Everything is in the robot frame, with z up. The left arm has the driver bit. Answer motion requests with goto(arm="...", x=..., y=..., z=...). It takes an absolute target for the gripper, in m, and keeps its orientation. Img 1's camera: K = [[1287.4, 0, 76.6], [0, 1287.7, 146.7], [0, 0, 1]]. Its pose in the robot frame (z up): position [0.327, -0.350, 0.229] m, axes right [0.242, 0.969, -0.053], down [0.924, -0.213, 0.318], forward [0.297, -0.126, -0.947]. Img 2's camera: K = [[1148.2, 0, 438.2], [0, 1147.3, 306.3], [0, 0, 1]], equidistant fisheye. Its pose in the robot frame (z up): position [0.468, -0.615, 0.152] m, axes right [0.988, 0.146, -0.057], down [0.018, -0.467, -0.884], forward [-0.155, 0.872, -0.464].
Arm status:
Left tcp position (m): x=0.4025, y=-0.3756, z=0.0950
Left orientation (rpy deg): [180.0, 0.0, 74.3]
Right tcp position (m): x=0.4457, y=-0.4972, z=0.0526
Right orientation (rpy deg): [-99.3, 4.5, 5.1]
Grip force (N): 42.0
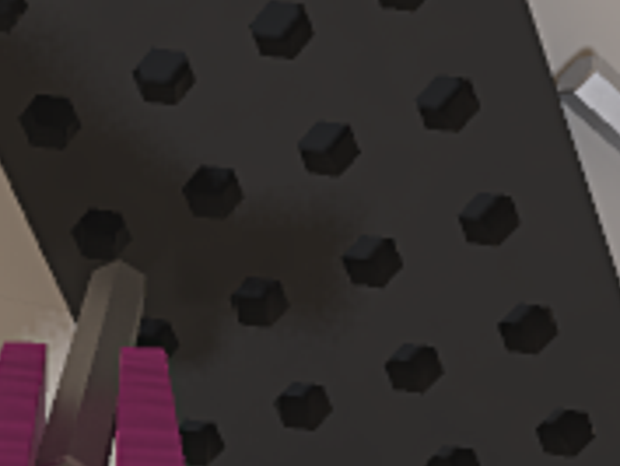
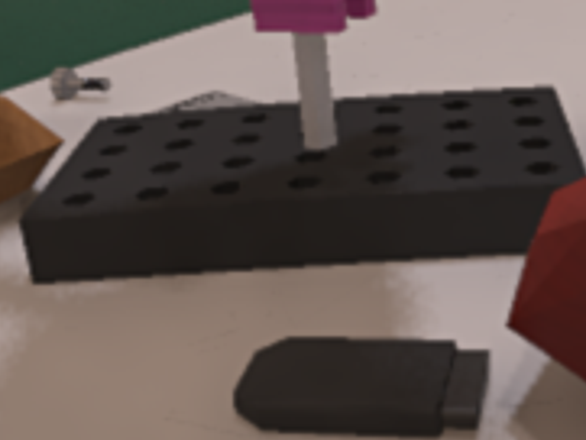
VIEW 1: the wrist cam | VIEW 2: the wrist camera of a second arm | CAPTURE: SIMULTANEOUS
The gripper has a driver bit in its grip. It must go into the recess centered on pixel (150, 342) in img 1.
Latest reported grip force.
42.0 N
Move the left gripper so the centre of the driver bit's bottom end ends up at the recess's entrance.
goto(arm="left", x=0.4165, y=-0.3744, z=0.0861)
